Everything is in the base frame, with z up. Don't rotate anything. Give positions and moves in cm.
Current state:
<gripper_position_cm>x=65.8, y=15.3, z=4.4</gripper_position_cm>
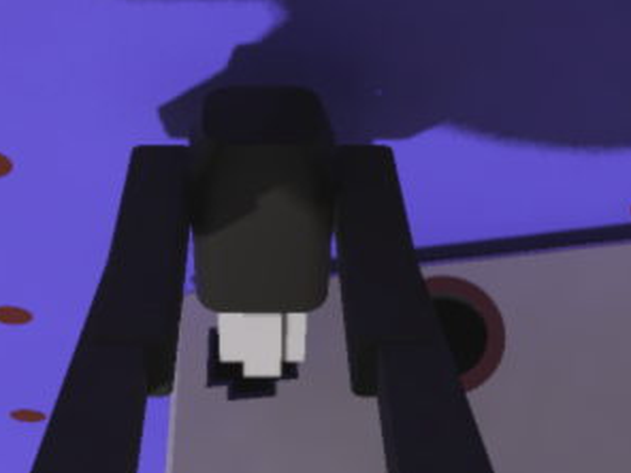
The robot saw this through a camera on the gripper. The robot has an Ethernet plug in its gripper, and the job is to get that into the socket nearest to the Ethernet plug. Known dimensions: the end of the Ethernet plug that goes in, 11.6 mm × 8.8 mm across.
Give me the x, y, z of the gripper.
x=65.8, y=15.3, z=4.4
